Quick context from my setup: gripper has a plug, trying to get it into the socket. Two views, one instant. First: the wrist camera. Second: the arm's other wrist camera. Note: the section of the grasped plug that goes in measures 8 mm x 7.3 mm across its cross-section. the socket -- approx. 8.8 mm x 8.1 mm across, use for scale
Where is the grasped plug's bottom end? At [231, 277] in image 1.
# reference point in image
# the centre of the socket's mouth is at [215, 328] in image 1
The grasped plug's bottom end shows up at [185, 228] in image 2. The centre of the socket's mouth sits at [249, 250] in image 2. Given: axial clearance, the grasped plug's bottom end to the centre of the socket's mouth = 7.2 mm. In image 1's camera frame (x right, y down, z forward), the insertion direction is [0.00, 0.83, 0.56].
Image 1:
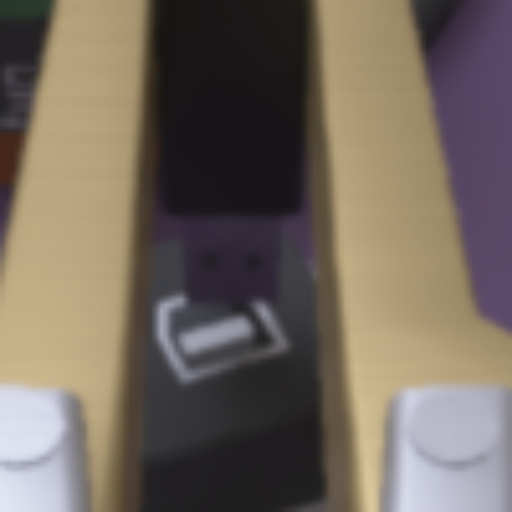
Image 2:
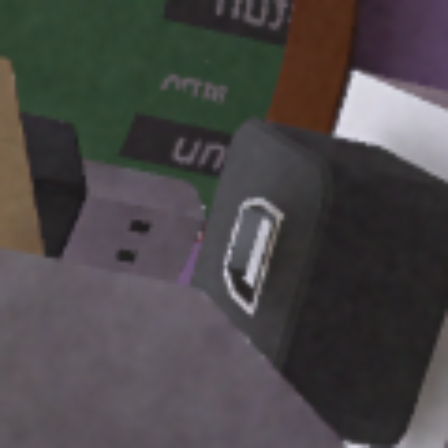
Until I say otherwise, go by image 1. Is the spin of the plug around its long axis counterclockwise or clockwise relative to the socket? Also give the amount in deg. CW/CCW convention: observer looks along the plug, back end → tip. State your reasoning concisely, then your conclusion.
Across its tip, its midline runs from [184, 277] to [277, 276]
Matched to the socket, that would run from [188, 289] to [273, 264]
So it's rolled about 23° clockwise
Answer: 23° clockwise

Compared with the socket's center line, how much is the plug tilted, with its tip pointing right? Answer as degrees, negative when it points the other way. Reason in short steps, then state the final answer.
Tip at [231, 277]
20 mm back along its center line: [231, 98]
If it were straight, that would be at [231, 98]
The difference has a component of 0.0 px left
At about 12.75 px/mm, that's 0.0 / 12.75 = 0.0 mm
Its back end leans asin(0.0 / 20) = 0° that way
Answer: 0

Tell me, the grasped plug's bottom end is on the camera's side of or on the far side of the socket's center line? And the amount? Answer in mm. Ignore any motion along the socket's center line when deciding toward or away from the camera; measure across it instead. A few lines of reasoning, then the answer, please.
Image 1: tip at [231, 277], socket at [215, 328]
Image 2: tip at [185, 228], socket at [249, 250]
Let g be the gap along the axis, d the offset away from image 1's camera, and s the offset to the right in image 1
s ≈ 1.4 mm
In image 1 it looks 4.5 mm out along the axis: 0.68 g + 0.73 d = 4.5
In image 2 it looks 6.1 mm out along the axis: 0.92 g + 0.32 d - 0.23 s = 6.1
Solving: g = 7.2 mm, d = -0.5 mm
Answer: 0.5 mm to the camera's side
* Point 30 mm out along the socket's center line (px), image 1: [214, 65]
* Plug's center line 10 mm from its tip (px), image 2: [83, 207]
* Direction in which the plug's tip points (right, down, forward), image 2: [0.97, 0.21, 0.14]
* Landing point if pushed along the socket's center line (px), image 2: [256, 243]
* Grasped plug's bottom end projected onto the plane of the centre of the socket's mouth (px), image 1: [231, 333]

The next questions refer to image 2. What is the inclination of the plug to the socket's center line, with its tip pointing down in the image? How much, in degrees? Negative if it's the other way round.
0
